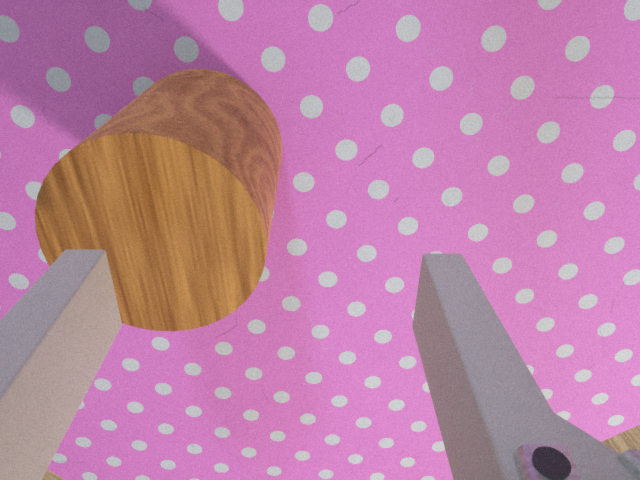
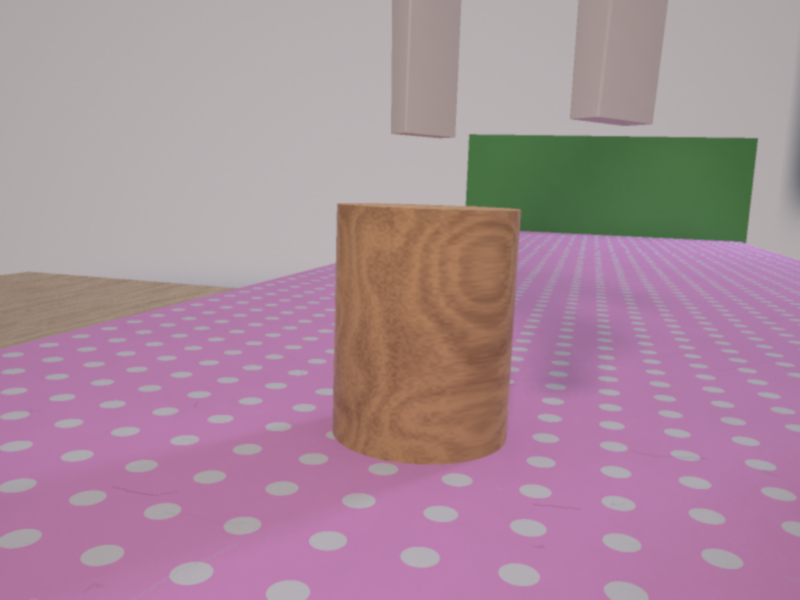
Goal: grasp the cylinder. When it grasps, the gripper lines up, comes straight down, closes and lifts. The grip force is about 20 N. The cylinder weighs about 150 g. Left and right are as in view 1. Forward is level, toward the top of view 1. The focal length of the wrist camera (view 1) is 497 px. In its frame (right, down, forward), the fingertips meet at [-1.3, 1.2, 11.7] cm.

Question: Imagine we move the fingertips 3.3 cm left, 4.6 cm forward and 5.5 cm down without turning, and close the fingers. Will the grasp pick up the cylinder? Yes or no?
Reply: No

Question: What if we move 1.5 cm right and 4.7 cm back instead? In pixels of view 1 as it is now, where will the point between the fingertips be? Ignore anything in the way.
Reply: [328, 425]

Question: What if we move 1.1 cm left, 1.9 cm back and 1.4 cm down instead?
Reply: [235, 317]

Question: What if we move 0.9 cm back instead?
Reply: [268, 321]

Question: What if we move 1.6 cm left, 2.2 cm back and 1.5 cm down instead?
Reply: [218, 323]

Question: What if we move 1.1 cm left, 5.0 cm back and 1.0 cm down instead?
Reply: [243, 406]

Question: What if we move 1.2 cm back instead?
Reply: [269, 330]

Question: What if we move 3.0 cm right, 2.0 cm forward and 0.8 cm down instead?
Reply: [394, 198]
